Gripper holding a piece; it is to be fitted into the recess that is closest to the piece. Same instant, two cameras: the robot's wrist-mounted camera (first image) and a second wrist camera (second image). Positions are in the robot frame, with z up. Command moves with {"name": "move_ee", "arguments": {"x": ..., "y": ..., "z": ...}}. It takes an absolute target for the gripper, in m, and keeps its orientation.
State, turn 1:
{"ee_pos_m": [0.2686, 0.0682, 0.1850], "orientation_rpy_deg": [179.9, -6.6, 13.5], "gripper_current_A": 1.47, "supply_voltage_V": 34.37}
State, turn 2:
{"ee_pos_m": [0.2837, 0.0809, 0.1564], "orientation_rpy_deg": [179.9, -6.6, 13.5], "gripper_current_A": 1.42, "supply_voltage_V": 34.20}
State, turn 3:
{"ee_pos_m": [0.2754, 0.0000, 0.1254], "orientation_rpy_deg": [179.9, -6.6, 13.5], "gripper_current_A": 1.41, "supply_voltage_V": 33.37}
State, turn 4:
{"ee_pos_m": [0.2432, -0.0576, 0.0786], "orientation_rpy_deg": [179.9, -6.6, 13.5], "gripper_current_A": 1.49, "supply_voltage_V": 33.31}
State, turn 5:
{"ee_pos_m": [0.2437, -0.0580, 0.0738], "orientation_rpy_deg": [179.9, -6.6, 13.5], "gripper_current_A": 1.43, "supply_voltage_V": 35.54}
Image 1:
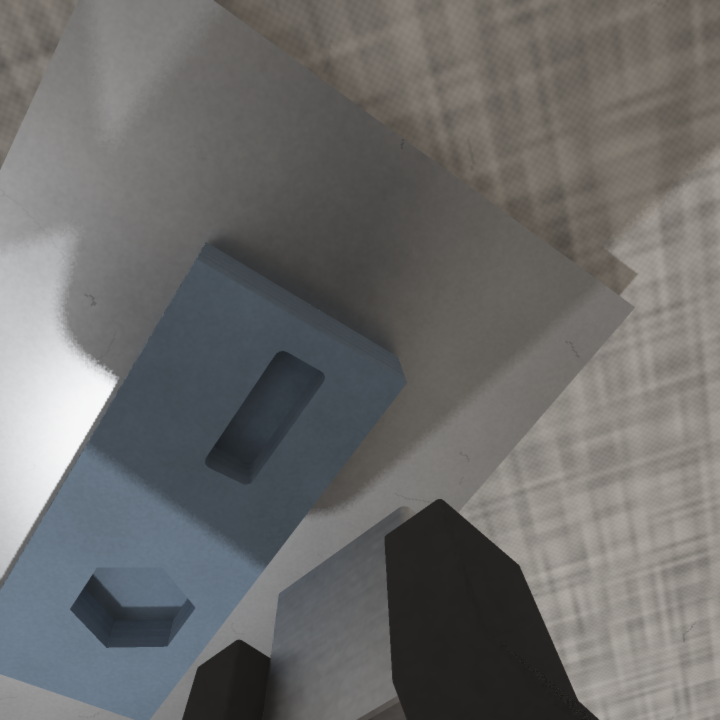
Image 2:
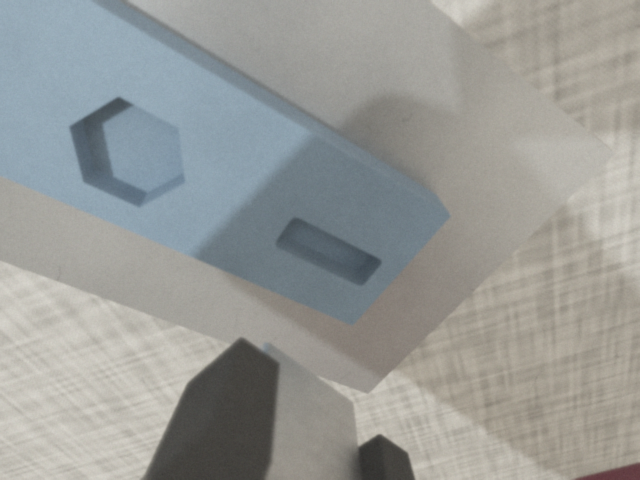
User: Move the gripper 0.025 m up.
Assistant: {"name": "move_ee", "arguments": {"x": 0.2437, "y": -0.0580, "z": 0.0988}}
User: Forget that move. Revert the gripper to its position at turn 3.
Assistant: {"name": "move_ee", "arguments": {"x": 0.2754, "y": 0.0000, "z": 0.1254}}
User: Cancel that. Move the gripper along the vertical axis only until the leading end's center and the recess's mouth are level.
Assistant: {"name": "move_ee", "arguments": {"x": 0.2437, "y": -0.0580, "z": 0.0483}}
